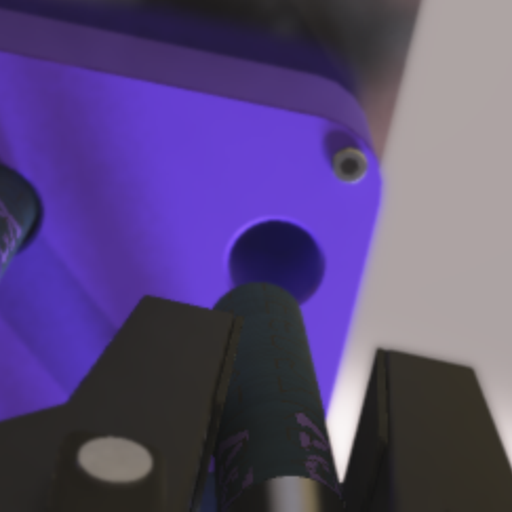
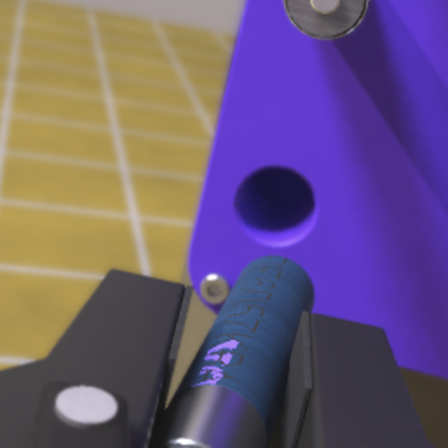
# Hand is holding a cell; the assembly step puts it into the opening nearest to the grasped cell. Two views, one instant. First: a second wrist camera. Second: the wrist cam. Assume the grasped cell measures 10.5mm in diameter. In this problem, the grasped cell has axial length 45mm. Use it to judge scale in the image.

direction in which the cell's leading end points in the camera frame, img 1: [-0.16, -0.21, 0.97]
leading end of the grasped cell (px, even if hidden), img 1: (255, 325)
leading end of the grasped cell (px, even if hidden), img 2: (275, 292)
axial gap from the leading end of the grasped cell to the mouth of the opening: 24 mm
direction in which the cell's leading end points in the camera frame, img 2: [0.16, -0.12, 0.98]
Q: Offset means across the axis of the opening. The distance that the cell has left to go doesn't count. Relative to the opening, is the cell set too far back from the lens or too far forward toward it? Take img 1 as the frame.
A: Too far forward toward the lens, 3 mm.
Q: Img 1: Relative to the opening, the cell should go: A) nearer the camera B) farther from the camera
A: B
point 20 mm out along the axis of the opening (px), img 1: (274, 338)
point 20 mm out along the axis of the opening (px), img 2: (263, 255)
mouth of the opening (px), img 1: (274, 265)
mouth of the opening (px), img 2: (276, 206)
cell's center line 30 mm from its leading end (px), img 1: (279, 500)
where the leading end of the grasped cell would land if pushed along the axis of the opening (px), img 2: (289, 228)
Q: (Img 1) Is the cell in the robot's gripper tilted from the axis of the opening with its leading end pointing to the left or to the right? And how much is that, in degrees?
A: left, 5°
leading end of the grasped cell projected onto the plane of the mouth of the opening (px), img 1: (258, 239)
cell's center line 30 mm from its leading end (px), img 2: (223, 413)
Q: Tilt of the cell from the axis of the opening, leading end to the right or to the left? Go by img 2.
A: right
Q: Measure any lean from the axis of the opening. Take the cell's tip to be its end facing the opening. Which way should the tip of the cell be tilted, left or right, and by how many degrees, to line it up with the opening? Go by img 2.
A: Left, 5 degrees
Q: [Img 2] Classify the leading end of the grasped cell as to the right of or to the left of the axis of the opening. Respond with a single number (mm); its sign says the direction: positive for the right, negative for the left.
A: +3
